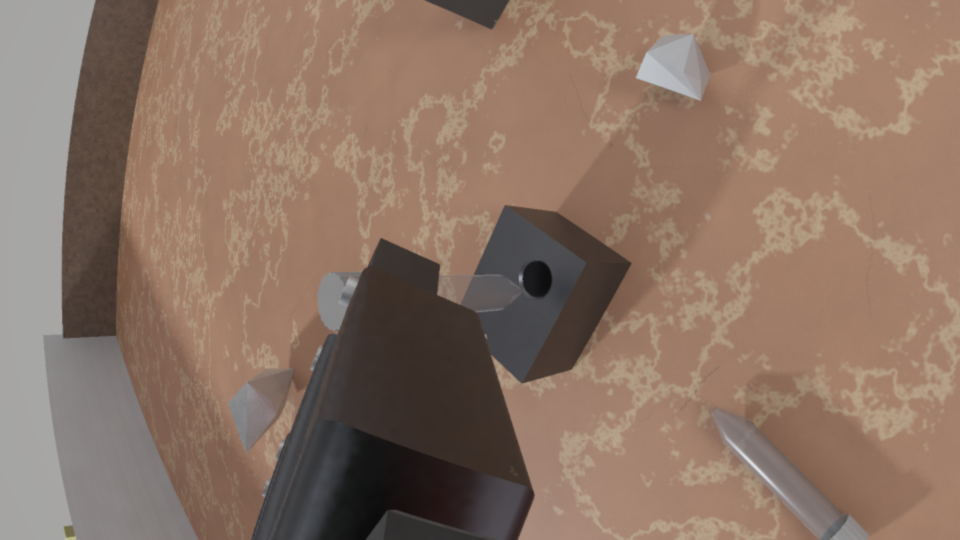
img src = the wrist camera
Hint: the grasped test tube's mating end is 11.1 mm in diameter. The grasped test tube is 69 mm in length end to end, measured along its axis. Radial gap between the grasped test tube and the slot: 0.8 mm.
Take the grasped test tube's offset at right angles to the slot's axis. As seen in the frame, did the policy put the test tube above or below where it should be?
Below
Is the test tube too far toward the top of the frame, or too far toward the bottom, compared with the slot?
Too far toward the bottom
